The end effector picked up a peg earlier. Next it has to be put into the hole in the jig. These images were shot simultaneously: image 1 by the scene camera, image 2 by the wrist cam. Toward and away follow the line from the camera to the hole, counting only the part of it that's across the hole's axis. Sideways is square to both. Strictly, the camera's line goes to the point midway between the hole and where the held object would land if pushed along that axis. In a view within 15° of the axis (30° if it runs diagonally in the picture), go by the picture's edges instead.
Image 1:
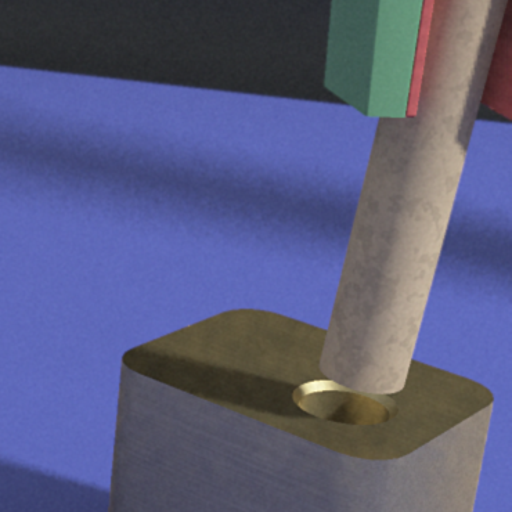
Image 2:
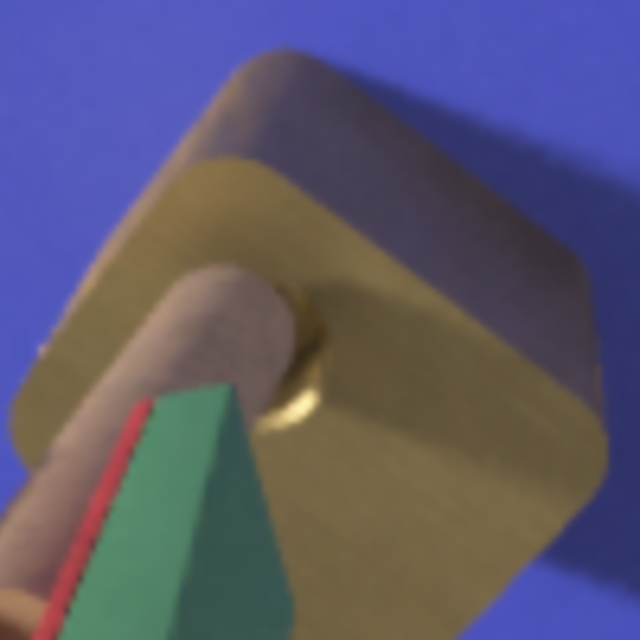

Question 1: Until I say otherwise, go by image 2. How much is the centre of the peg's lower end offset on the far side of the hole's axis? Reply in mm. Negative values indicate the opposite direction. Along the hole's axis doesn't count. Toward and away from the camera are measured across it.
-4
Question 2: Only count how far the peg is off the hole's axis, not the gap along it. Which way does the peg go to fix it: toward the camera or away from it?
Away from the camera, 4 mm.
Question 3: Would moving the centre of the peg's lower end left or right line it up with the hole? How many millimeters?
3 mm right
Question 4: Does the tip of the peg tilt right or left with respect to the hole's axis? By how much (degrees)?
5° right
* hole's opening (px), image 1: (345, 401)
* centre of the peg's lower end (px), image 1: (361, 374)
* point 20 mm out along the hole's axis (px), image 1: (363, 279)
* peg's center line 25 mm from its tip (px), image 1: (401, 217)
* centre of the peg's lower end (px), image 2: (226, 332)
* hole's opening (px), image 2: (248, 354)
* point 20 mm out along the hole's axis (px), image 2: (217, 444)
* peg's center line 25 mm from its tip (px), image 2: (154, 443)
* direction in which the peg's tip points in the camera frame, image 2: [0.09, -0.50, 0.86]
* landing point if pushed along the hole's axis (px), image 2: (236, 305)
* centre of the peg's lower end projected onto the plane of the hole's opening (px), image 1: (355, 416)
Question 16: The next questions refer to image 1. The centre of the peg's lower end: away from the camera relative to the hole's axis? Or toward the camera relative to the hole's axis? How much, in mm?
5 mm toward
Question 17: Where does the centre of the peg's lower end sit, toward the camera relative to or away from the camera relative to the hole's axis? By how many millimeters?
5 mm toward
